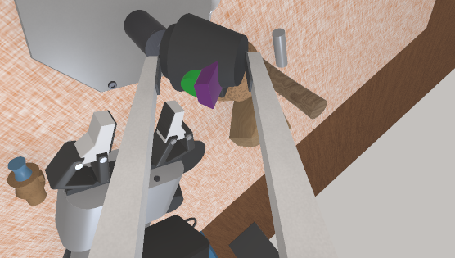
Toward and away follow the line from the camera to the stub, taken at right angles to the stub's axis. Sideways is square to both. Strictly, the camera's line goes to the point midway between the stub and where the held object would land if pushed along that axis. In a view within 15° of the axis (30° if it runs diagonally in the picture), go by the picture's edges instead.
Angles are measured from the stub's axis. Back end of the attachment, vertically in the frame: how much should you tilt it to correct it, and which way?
31°, down
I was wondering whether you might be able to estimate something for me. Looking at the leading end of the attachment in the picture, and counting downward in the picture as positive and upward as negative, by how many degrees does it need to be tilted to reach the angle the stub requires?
-31°
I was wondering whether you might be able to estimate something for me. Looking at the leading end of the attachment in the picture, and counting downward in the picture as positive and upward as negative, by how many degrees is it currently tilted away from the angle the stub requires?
+31°
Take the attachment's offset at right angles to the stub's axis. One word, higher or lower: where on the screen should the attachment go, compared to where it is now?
lower
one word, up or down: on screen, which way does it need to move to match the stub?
down
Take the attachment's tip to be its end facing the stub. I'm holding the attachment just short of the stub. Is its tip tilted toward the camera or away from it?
Toward the camera.
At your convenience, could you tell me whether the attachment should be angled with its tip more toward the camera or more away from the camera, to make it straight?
Away
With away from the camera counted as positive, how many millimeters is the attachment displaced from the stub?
1.9 mm
